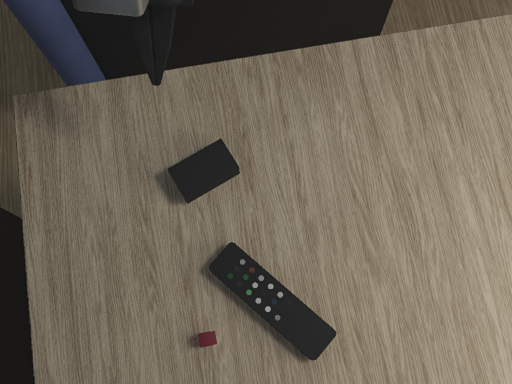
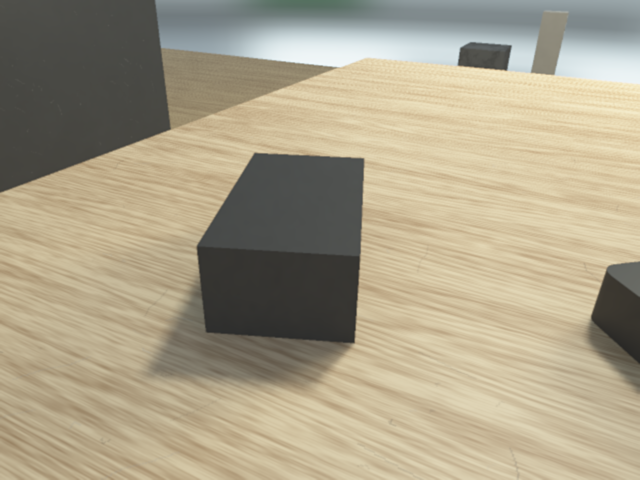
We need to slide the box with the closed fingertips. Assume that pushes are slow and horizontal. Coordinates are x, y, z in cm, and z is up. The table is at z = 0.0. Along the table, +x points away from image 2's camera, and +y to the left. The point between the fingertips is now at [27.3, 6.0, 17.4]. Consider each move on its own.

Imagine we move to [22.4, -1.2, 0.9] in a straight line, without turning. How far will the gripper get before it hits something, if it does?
About 16.0 cm

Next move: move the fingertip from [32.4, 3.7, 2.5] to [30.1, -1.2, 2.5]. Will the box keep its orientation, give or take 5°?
No.

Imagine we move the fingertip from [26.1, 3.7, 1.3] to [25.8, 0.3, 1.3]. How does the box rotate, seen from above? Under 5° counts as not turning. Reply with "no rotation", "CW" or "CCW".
CCW
